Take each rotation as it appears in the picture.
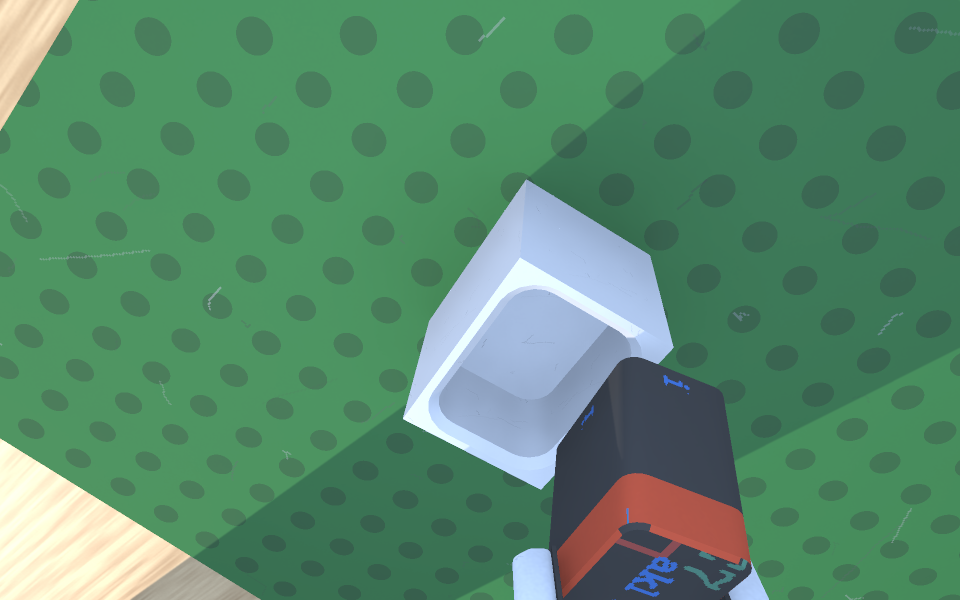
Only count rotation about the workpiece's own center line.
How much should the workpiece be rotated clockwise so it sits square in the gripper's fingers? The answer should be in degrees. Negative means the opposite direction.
-21
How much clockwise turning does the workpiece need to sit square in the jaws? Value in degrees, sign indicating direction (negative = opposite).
-21
